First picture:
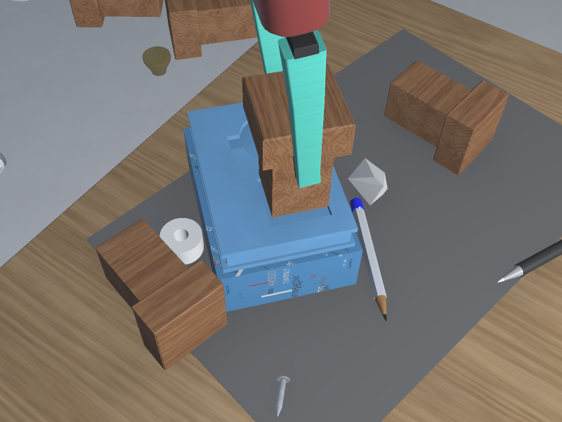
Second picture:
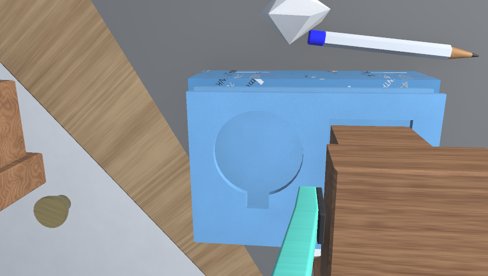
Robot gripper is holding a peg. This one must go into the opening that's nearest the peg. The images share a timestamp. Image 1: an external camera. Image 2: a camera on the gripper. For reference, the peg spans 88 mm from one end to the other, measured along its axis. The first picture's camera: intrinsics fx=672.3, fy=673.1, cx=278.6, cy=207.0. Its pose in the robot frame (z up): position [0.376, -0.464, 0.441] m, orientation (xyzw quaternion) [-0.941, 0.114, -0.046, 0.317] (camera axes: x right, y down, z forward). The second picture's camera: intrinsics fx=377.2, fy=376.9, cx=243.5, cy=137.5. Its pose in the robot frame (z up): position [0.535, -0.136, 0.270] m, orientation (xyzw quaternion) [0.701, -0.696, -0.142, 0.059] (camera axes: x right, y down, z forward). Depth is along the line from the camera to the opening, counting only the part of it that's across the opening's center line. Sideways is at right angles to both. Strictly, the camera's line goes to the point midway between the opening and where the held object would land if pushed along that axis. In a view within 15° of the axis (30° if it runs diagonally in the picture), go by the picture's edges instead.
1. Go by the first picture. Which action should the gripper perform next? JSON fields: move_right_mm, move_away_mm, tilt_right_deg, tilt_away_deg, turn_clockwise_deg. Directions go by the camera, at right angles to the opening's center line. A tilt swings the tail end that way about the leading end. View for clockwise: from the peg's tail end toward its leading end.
{"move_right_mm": 0.7, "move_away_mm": -1.4, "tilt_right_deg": 0, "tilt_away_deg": 0, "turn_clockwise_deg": 0}

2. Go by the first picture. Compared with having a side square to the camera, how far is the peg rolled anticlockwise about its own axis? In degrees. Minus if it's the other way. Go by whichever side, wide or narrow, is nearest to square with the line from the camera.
17
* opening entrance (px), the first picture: (293, 196)
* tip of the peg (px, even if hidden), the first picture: (292, 190)
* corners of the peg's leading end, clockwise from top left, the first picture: (260, 175), (311, 166), (326, 206), (273, 216)
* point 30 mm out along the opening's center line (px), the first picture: (294, 169)
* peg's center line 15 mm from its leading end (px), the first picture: (293, 177)
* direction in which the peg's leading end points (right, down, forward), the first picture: [-0.01, 0.61, 0.80]
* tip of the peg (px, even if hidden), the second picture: (366, 160)
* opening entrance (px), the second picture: (367, 157)
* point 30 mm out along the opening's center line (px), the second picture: (379, 178)
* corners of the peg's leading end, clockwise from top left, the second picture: (332, 126), (405, 128), (398, 194), (328, 191)
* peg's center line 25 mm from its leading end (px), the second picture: (375, 178)
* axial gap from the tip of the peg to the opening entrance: 4.6 mm
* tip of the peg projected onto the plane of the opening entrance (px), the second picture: (364, 158)
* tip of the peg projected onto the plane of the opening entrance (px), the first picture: (292, 194)
